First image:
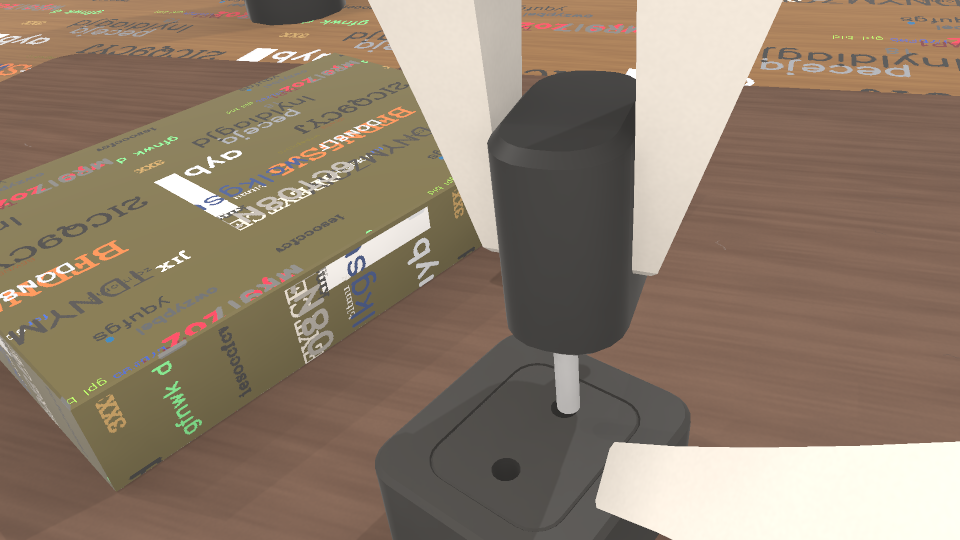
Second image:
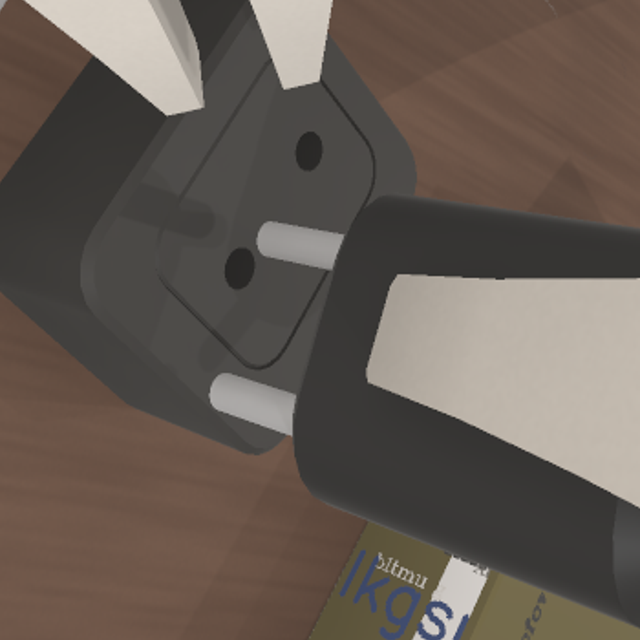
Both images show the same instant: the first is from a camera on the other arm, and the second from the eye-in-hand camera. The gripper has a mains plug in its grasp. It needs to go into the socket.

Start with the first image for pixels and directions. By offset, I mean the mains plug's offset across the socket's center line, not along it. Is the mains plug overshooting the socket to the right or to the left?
right
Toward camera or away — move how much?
12 mm toward the camera.
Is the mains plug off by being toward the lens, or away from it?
Away from the lens, 12 mm.
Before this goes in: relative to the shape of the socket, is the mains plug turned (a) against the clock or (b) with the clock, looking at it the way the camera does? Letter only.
a
